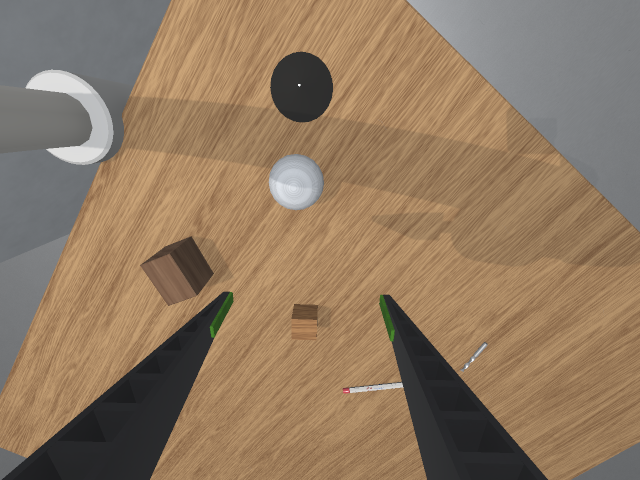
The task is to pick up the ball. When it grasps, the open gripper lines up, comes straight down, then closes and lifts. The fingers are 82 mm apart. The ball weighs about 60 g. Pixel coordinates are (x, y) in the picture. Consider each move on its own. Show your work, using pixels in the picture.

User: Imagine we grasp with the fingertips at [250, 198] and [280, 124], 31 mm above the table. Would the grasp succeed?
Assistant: Way in: clear.
Between the pads: nothing. They close 5 mm to the side of it.
Answer: No

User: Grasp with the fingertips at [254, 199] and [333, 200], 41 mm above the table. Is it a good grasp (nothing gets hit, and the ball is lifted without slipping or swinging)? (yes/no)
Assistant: Way in: clear.
The fingers overlap it by 13 mm from their tips.
They meet a corner or a slope.
That's too steep for friction to hold.
Answer: no
